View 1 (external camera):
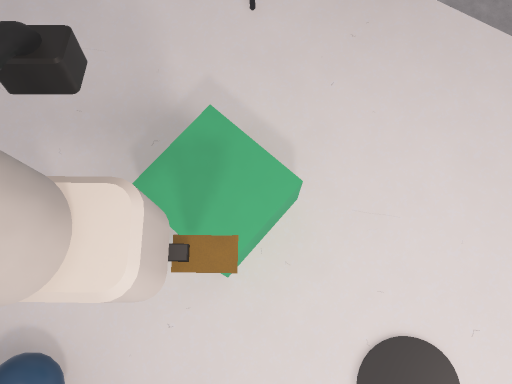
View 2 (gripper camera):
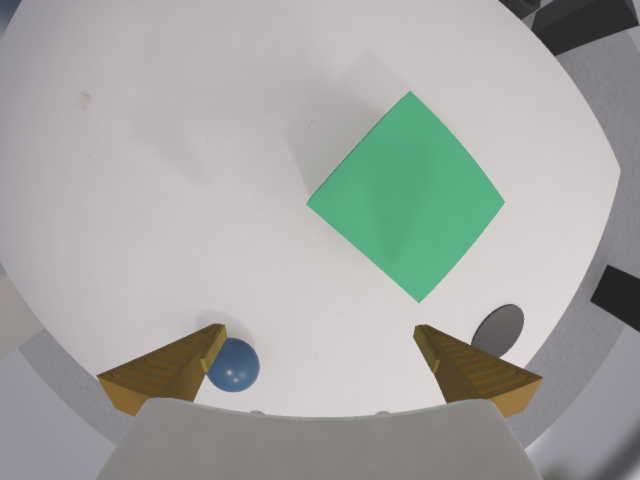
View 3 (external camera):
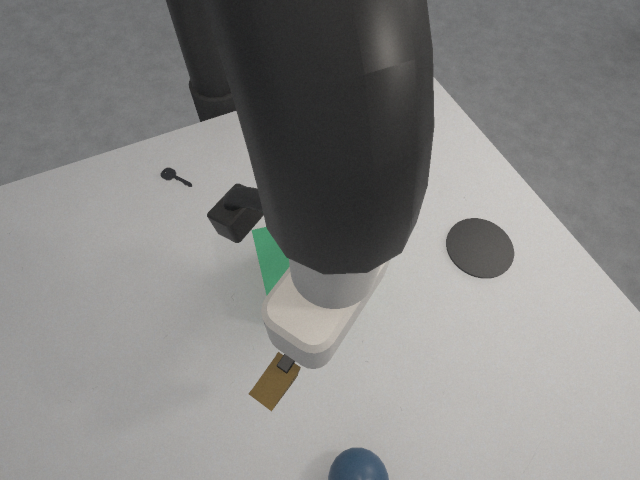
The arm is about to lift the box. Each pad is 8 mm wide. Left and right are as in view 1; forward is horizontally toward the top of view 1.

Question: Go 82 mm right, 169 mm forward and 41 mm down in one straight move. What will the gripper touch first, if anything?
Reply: Nothing
